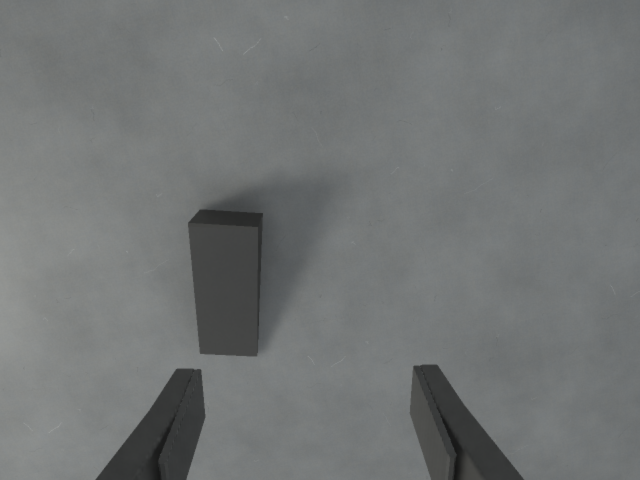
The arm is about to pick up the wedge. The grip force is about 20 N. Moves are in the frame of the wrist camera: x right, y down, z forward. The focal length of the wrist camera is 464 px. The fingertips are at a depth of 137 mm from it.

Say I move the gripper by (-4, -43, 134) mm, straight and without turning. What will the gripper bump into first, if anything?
The wedge

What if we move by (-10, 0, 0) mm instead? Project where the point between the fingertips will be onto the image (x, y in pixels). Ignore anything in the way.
(275, 391)

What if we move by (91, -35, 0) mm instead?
(616, 271)
